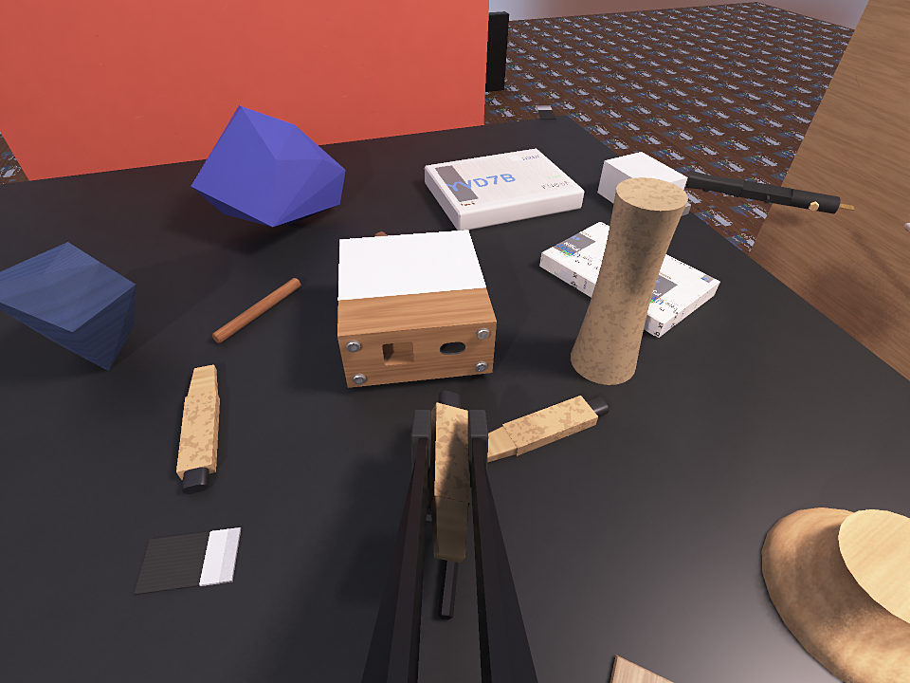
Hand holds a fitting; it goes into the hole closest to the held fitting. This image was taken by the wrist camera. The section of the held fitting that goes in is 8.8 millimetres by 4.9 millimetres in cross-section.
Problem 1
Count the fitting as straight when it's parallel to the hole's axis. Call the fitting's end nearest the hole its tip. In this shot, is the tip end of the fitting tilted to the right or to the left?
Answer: It's tilted to the right.
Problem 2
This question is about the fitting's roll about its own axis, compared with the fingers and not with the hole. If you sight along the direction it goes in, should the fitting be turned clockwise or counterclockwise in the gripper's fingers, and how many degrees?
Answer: Counterclockwise, 22 degrees
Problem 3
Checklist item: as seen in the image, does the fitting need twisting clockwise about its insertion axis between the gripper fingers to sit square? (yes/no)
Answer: No
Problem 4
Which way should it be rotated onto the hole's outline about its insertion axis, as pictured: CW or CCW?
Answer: CCW
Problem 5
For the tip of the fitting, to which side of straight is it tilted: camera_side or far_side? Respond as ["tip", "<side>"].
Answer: ["tip", "far_side"]
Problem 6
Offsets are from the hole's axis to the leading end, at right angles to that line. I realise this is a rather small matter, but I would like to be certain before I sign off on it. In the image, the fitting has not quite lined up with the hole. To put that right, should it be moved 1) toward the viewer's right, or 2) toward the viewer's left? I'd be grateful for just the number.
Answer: 1
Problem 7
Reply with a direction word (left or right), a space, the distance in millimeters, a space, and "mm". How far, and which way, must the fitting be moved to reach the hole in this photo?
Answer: right 5 mm
